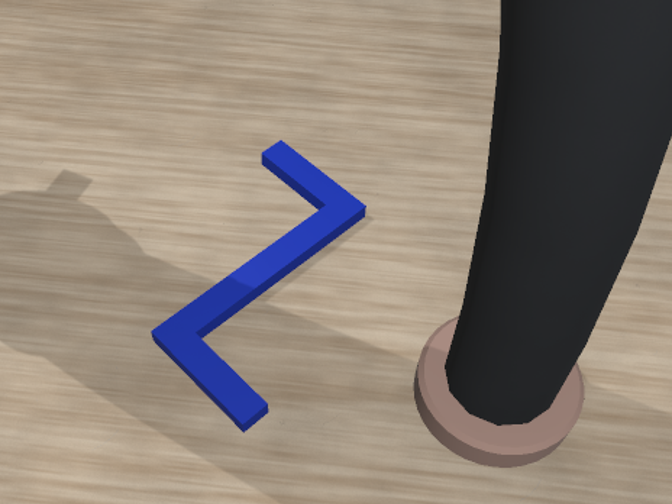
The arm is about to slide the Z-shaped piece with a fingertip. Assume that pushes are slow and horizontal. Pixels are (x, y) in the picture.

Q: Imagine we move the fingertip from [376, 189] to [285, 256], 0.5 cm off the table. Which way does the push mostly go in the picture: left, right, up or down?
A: left

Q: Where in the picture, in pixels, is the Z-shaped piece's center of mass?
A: [264, 270]

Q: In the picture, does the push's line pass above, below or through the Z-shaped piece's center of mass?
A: Through it

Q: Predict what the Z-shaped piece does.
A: It slides along with almost no turn.
